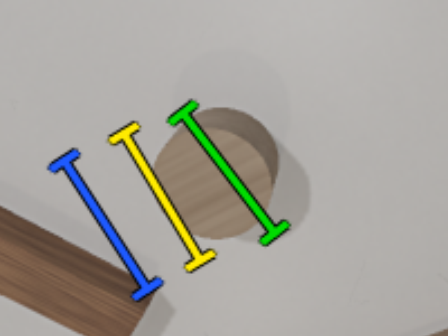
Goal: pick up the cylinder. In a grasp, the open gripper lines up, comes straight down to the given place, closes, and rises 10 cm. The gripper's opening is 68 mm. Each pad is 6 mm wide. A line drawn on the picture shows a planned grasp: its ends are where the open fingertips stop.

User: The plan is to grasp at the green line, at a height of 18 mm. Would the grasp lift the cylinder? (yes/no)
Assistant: yes
